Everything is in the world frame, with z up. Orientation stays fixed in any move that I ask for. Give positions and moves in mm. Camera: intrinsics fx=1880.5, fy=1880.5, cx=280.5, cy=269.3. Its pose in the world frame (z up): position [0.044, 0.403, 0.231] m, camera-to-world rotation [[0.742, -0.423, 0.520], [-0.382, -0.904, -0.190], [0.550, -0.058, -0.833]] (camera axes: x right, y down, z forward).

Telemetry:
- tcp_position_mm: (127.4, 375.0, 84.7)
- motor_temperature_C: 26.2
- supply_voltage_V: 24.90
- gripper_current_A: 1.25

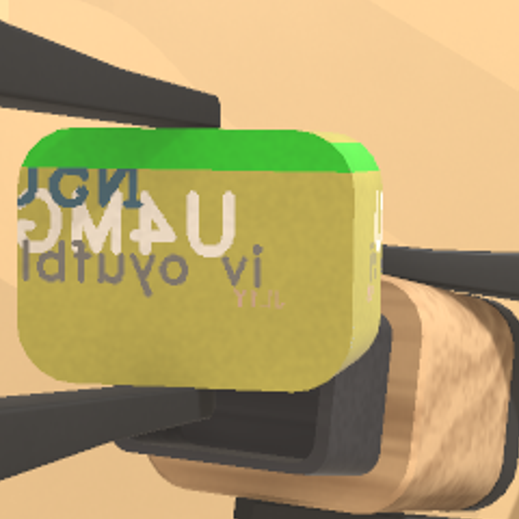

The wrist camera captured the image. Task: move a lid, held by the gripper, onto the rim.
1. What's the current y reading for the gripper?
375.0 mm
